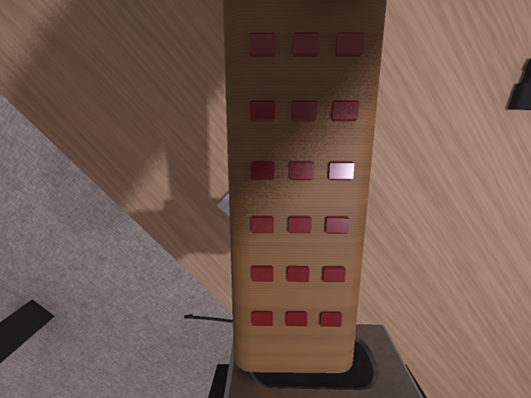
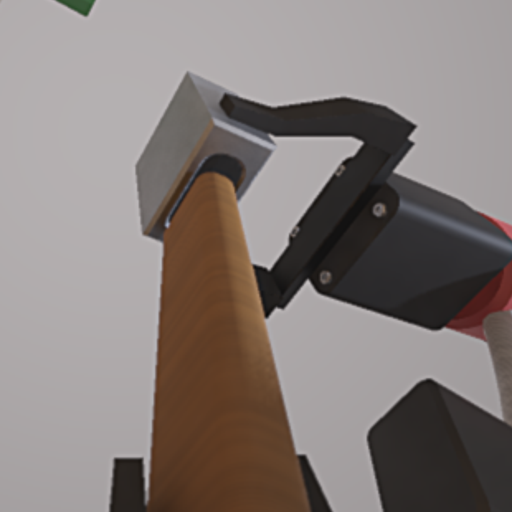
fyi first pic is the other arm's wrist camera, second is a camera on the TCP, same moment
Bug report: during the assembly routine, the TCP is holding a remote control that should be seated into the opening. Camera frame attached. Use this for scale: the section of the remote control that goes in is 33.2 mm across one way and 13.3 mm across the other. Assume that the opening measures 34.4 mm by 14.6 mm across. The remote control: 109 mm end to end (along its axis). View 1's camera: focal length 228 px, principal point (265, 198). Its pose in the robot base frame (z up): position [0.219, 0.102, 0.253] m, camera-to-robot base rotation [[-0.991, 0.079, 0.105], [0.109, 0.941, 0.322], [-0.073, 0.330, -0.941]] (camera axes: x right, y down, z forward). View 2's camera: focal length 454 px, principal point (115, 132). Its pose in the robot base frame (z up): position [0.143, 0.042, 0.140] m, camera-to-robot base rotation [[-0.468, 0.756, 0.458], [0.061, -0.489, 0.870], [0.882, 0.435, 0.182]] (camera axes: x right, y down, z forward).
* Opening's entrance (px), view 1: (310, 356)
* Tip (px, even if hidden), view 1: (292, 353)
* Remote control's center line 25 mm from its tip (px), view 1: (294, 274)
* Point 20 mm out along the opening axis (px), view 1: (316, 302)
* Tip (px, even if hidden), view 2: (197, 212)
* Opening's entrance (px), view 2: (205, 198)
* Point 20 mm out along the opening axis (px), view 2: (217, 234)
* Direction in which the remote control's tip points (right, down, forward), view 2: [0.13, -0.35, 0.93]
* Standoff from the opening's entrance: 1 mm
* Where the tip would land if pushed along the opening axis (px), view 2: (196, 211)
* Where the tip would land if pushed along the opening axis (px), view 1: (291, 355)
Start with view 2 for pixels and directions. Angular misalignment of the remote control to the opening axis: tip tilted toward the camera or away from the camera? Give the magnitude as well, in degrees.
6° away
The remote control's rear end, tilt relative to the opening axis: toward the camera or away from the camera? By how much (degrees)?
6° toward
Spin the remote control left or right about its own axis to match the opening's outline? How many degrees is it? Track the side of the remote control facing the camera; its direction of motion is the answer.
0°
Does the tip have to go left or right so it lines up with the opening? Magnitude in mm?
4 mm right
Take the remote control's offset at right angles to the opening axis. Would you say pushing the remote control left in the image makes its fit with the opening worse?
Yes
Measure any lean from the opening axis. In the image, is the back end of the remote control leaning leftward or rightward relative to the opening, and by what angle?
Leftward, 6°
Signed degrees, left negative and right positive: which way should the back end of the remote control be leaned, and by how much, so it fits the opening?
+6°
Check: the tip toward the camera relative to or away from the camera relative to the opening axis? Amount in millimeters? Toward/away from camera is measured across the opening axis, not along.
4 mm away
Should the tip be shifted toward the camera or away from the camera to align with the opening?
Toward
